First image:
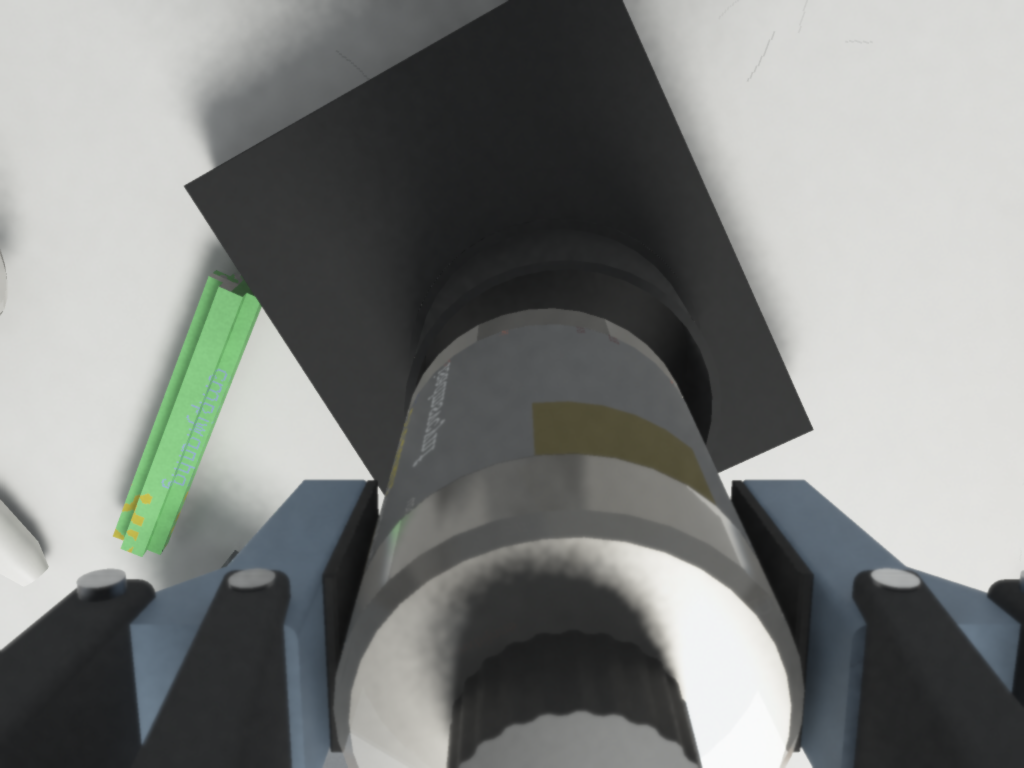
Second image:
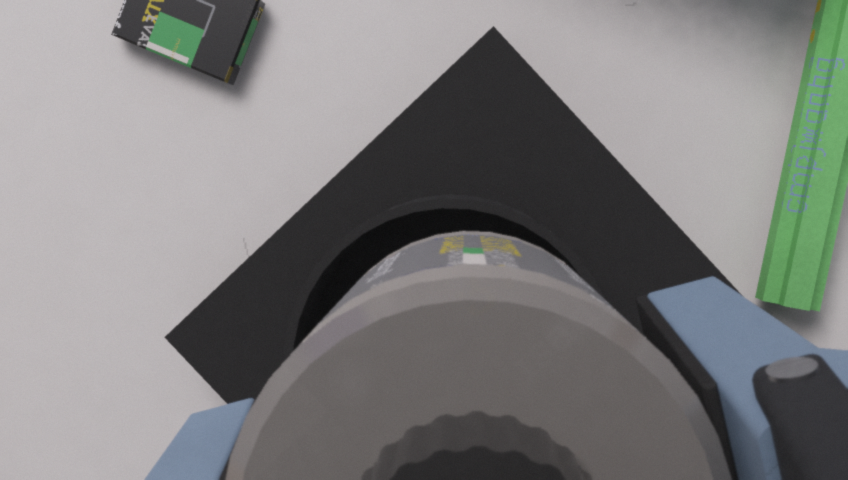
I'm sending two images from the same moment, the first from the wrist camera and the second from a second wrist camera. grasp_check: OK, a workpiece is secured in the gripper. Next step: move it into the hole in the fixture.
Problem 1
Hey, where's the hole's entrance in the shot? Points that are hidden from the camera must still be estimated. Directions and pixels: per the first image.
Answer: [562, 415]
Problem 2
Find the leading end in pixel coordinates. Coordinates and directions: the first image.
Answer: [545, 440]
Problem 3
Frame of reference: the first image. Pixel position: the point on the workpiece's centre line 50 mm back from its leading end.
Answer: [558, 600]
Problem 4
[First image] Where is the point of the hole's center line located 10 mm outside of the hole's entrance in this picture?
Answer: [565, 436]
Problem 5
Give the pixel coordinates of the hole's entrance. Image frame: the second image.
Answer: [450, 366]
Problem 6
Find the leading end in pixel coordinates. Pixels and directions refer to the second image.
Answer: [470, 379]
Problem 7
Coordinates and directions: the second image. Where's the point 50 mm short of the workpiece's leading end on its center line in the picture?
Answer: [473, 467]
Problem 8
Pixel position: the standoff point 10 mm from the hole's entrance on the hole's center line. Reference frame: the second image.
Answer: [449, 377]
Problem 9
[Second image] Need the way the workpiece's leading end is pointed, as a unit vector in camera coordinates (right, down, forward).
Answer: [0.04, -0.07, 1.00]
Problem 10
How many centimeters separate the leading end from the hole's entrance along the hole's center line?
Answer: 1.29 cm
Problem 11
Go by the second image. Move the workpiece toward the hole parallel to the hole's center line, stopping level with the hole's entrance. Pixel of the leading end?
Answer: [470, 364]
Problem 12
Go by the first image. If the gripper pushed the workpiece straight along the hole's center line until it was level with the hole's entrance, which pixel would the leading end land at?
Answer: [543, 412]
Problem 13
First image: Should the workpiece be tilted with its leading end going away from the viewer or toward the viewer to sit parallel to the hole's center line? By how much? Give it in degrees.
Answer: 0 degrees
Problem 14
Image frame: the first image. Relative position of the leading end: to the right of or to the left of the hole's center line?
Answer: left
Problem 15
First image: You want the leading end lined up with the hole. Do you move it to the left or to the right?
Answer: right
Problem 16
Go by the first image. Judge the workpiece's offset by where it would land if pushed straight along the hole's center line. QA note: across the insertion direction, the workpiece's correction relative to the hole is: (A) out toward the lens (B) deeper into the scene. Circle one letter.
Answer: B
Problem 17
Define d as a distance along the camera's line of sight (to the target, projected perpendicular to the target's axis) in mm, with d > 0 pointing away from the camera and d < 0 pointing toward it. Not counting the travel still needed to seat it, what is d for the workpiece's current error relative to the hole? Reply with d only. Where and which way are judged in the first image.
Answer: -1.0
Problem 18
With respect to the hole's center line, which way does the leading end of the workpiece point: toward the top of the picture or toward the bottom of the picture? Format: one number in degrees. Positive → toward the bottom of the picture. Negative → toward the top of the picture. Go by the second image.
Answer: 0
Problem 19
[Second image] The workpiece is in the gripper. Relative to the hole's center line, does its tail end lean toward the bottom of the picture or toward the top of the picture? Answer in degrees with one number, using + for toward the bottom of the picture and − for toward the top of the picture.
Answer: 0
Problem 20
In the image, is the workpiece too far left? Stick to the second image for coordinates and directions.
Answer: No
